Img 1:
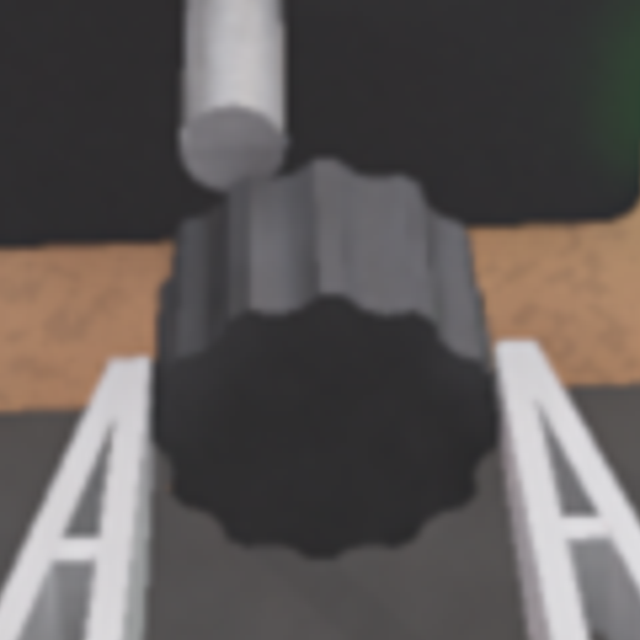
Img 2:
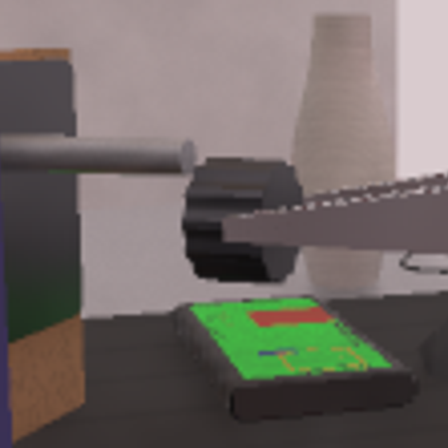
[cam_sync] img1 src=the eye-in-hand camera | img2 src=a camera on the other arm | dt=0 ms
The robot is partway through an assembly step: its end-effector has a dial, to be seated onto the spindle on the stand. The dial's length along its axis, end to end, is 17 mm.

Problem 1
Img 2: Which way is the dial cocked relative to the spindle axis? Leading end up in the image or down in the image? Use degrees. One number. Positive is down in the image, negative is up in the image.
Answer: 0

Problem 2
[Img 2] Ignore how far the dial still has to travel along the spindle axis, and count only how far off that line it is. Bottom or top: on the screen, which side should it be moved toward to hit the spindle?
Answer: top

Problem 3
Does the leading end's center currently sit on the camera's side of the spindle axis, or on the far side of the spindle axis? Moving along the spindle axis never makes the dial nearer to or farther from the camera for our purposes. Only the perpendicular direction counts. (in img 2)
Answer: far side
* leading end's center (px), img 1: [320, 297]
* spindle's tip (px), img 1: [233, 148]
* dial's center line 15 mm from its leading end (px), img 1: [325, 417]
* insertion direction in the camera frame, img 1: [-0.02, -0.65, 0.76]
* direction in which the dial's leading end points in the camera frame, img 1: [-0.02, -0.65, 0.76]
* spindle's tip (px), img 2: [188, 157]
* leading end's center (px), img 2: [208, 219]
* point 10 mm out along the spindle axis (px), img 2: [232, 158]
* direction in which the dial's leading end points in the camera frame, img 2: [-0.95, -0.03, 0.31]
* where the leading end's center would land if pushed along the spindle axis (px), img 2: [203, 218]
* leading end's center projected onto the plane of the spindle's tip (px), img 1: [319, 287]
